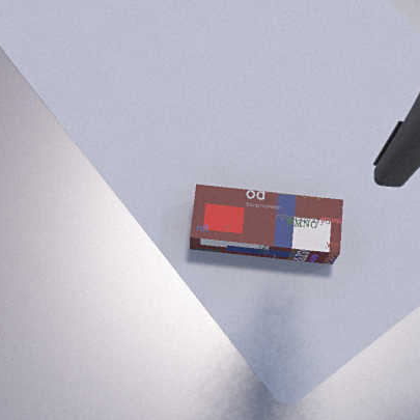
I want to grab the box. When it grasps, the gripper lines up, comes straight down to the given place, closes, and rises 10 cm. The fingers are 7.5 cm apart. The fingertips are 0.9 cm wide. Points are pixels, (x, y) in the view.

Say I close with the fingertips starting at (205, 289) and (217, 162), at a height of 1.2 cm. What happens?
It's held firmly, and lifts cleanly.
